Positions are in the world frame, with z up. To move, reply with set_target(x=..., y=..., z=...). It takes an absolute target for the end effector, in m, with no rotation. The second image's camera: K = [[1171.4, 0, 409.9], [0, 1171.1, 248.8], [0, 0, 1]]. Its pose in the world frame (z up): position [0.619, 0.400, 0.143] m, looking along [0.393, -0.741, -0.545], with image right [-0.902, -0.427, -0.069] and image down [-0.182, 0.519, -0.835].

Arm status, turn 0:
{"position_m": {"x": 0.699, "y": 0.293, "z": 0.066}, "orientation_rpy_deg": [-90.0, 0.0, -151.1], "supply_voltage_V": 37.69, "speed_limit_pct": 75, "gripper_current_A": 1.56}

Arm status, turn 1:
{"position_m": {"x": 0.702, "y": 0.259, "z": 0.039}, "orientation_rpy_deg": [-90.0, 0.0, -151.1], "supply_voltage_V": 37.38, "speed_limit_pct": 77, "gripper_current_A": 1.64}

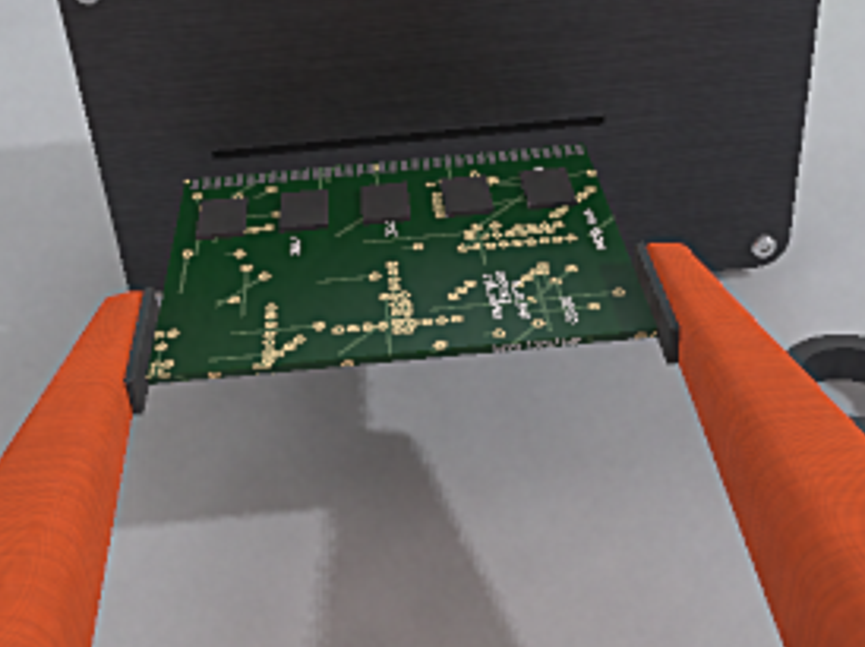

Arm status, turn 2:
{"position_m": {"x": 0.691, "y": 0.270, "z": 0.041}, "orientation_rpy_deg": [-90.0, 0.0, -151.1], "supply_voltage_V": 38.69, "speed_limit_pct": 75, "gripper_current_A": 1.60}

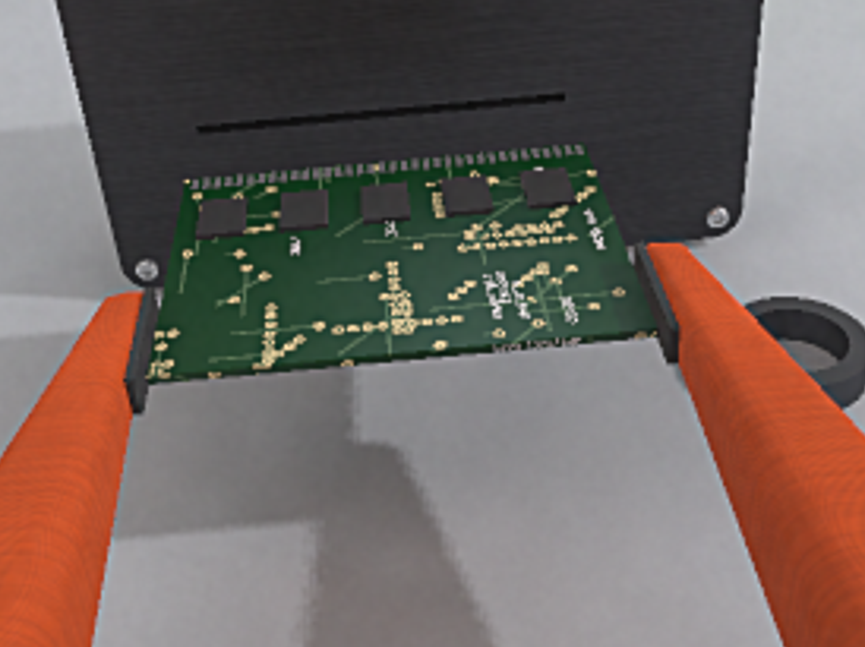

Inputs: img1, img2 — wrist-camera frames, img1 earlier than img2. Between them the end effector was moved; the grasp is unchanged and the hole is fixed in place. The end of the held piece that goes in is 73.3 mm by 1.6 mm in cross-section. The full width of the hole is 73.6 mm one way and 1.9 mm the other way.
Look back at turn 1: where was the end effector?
{"x": 0.702, "y": 0.259, "z": 0.039}
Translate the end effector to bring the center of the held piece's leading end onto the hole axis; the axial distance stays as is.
set_target(x=0.691, y=0.270, z=0.041)
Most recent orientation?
[-90.0, 0.0, -151.1]
